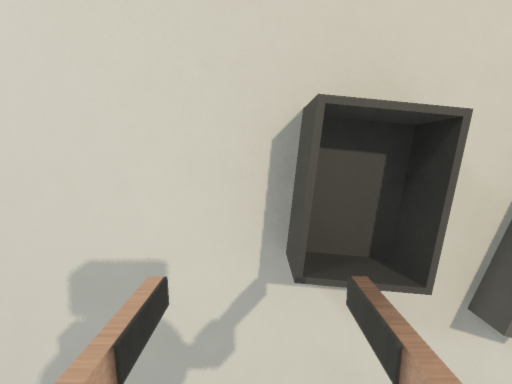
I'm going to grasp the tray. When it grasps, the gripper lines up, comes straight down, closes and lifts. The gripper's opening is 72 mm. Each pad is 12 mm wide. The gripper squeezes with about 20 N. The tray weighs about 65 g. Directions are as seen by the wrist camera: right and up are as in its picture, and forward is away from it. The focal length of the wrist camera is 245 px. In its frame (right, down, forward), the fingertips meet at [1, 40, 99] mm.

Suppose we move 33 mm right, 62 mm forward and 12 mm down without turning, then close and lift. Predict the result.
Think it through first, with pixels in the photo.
Open fingertips: [252, 271] and [362, 270]
Their height above the table: 14 mm
Way in: a finger hits the tray at [384, 284].
Answer: A finger hits the tray on the way in.

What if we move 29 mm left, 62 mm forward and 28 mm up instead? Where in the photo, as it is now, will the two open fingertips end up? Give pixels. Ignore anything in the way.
[158, 209] and [267, 209]

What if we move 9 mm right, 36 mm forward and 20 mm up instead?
[208, 227] and [339, 227]

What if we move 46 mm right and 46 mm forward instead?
[273, 259] and [395, 259]

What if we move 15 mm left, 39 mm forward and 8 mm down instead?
[167, 276] and [294, 276]

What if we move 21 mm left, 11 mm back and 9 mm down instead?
[101, 327] and [300, 327]

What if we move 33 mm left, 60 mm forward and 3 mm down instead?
[151, 257] and [261, 257]

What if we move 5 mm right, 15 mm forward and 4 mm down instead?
[192, 285] and [346, 285]

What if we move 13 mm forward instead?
[178, 279] and [336, 279]
